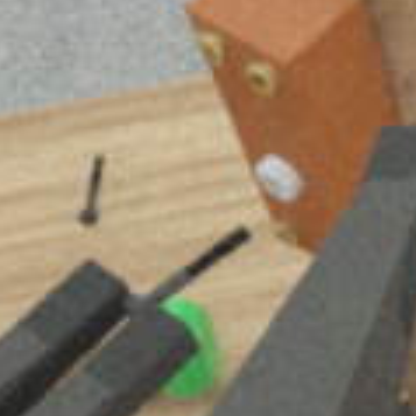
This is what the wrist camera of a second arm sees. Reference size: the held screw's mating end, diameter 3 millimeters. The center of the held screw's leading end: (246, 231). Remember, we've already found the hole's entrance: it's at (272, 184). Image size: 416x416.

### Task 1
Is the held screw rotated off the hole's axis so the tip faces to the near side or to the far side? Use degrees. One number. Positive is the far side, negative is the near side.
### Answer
0
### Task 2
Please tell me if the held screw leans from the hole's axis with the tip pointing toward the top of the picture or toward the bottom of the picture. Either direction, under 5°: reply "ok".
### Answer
down
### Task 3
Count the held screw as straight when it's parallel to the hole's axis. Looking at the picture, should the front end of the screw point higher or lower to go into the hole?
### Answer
higher
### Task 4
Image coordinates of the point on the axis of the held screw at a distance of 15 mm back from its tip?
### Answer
(173, 284)
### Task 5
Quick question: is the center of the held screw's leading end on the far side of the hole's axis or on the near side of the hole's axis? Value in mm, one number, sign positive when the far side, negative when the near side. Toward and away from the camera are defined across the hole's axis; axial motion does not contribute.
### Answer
3.2
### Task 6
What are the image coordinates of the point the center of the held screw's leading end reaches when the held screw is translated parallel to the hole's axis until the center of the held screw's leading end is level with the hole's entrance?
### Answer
(279, 200)
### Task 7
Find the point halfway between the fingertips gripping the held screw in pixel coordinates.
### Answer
(145, 302)
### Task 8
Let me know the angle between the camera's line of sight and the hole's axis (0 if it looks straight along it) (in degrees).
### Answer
71°
